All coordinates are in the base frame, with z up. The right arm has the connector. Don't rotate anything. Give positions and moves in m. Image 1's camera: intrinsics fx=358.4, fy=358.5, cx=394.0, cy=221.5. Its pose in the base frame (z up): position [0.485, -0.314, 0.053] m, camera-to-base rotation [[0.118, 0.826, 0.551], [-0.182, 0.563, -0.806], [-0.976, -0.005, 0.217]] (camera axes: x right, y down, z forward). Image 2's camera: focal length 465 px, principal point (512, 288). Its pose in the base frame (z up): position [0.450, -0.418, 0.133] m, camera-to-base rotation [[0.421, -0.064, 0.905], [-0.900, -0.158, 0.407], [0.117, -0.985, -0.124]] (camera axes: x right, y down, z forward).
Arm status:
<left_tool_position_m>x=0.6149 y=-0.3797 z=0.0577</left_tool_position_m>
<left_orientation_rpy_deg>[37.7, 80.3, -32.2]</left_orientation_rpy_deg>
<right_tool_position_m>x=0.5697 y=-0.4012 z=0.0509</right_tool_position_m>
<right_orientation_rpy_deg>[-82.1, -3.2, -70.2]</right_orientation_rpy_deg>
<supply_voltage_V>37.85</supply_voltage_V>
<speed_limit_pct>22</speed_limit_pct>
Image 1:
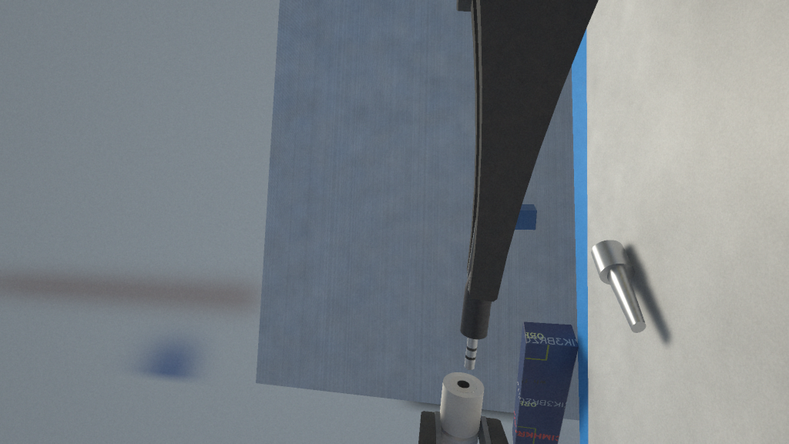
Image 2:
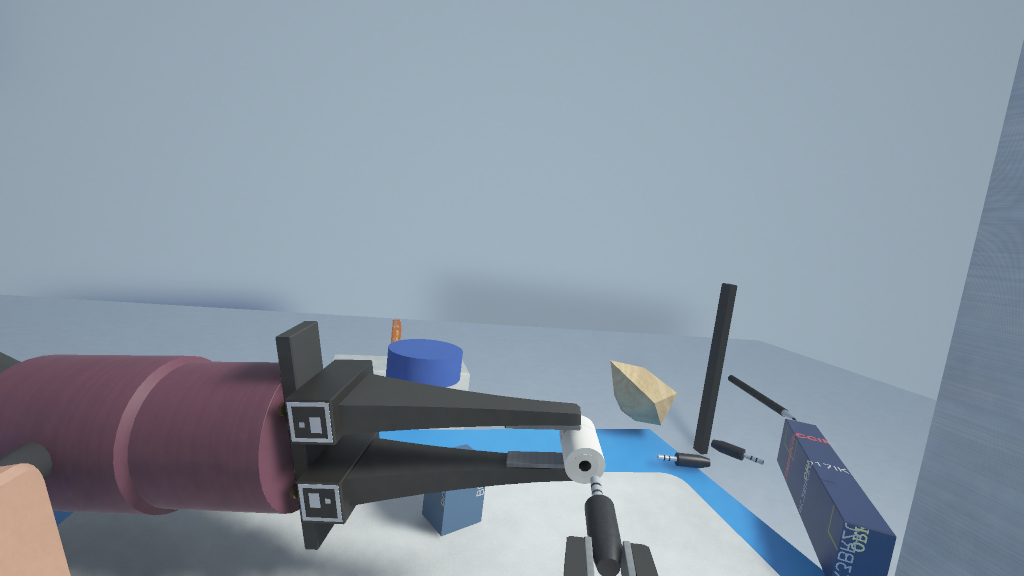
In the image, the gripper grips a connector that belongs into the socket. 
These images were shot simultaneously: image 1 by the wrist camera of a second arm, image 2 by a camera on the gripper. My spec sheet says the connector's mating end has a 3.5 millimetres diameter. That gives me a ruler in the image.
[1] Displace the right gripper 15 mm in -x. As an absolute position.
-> x=0.5547 y=-0.4012 z=0.0509
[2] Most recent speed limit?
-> 22%
